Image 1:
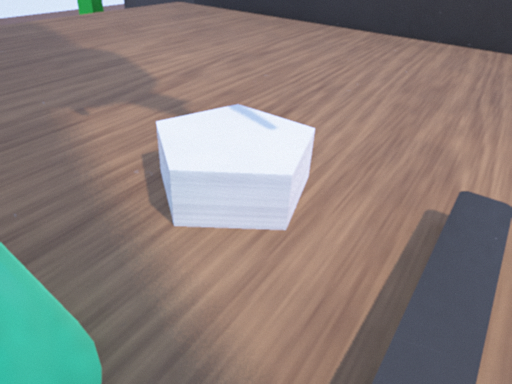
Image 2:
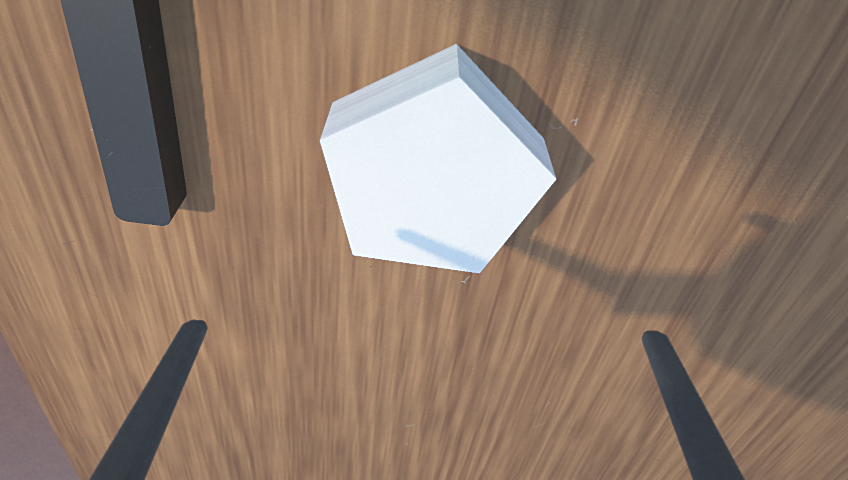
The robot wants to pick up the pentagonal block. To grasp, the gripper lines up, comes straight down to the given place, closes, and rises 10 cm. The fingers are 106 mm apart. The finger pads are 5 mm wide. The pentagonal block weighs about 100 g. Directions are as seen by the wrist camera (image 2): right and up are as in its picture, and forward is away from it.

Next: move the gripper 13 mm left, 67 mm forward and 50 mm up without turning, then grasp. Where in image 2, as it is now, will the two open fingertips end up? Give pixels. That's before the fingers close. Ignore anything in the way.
(243, 160) and (533, 166)

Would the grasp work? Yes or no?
No
